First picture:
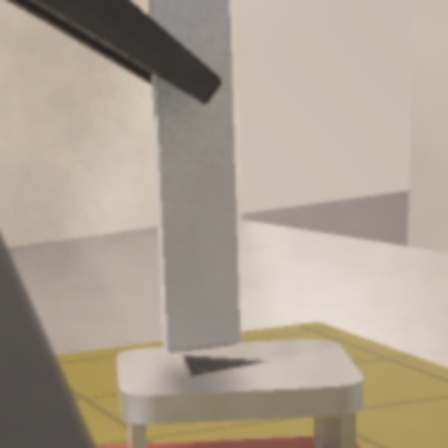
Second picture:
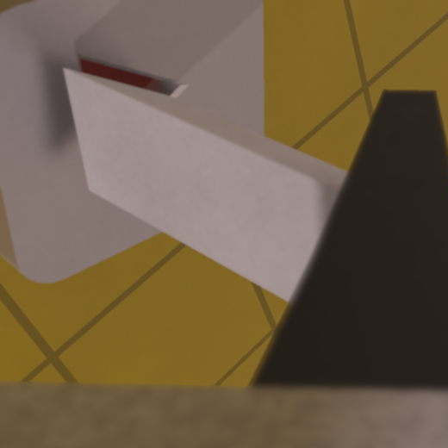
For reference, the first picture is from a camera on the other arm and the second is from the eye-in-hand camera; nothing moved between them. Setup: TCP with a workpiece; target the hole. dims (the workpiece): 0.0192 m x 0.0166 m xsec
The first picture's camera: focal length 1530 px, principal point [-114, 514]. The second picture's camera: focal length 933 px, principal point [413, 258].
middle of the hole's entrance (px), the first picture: [214, 363]
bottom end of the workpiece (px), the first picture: [190, 348]
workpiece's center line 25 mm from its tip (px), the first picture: [185, 234]
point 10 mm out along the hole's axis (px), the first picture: [213, 319]
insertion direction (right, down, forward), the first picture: [0.08, 0.95, 0.31]
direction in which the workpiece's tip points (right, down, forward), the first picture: [0.08, 0.98, 0.20]
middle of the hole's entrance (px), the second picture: [123, 108]
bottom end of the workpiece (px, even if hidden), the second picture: [107, 117]
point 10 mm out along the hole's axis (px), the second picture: [164, 133]
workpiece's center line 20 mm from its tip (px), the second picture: [192, 158]
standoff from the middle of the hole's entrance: 3 mm
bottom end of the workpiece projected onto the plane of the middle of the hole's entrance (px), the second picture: [92, 108]
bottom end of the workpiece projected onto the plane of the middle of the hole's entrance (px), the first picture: [190, 363]
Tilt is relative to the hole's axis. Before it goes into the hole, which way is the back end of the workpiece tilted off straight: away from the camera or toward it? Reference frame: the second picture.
The back end is tilted 5° toward the camera.
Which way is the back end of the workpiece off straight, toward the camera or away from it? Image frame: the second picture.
Toward the camera, by 5°.
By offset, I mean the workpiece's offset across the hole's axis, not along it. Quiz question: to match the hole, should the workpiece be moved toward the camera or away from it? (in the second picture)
Away from it
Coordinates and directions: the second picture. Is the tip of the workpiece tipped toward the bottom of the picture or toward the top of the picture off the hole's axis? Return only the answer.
down
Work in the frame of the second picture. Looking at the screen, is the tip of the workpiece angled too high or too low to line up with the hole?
Too low
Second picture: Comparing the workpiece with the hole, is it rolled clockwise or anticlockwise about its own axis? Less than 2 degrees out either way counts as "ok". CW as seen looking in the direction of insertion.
ok
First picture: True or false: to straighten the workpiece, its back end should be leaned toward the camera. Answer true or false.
true
